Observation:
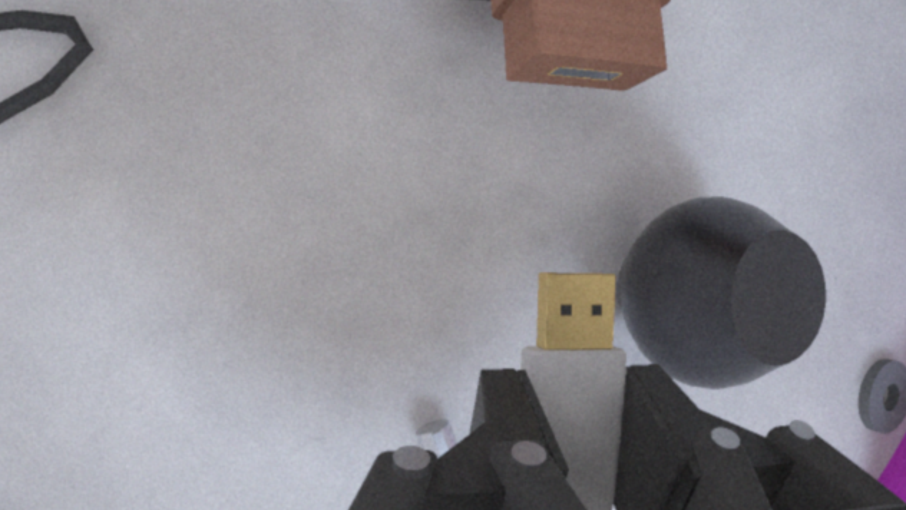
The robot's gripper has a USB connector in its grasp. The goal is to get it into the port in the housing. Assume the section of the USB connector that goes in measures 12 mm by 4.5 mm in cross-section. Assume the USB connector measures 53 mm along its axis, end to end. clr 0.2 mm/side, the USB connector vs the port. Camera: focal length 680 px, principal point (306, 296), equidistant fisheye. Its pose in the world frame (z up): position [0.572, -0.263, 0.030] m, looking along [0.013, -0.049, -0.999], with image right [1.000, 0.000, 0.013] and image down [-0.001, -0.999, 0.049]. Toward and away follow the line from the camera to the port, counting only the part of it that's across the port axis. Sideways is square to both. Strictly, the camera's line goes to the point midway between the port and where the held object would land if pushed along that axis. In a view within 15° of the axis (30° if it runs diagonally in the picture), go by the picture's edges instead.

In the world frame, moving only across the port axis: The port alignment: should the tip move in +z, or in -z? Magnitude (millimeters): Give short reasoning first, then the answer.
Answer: Move right ≈ 2.4 mm, along [0.91, 0.00, 0.41]
Move away from the camera ≈ 12.1 mm, along [0.41, 0.00, -0.91]
z: 2.4 × 0.41 + 12.1 × -0.91 = -10.0 mm
Answer: 10.0 mm -z
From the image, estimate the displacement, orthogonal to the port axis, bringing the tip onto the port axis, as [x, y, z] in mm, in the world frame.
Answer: [7.2, 0.0, -10.0]
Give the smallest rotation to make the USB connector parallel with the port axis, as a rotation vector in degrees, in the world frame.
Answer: [-1, 0, 0]
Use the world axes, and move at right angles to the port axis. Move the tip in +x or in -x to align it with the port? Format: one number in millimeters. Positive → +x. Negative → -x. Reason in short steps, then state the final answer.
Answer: Move right ≈ 2.4 mm, along [0.91, 0.00, 0.41]
Move away from the camera ≈ 12.1 mm, along [0.41, 0.00, -0.91]
x: 2.4 × 0.91 + 12.1 × 0.41 = 7.1 mm
Answer: 7.1
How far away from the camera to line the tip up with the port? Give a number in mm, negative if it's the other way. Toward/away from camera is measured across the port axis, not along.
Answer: 12.1
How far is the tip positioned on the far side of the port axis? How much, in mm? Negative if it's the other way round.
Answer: -12.1
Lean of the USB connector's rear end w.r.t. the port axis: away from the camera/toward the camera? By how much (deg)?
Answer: 0°
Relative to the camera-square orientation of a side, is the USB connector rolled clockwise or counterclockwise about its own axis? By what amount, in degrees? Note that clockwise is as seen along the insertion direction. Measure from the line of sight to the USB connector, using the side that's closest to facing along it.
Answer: 23° clockwise
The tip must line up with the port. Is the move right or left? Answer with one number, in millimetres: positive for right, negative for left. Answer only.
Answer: 2.4
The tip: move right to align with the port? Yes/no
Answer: Yes
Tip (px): (577, 273)
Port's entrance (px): (585, 73)
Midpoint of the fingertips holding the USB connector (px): (561, 417)
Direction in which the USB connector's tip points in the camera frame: [0.01, -1.00, -0.06]
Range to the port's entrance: 12.8 cm
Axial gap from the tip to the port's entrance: 35.8 mm
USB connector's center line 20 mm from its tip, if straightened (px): (572, 397)
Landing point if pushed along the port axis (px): (570, 54)
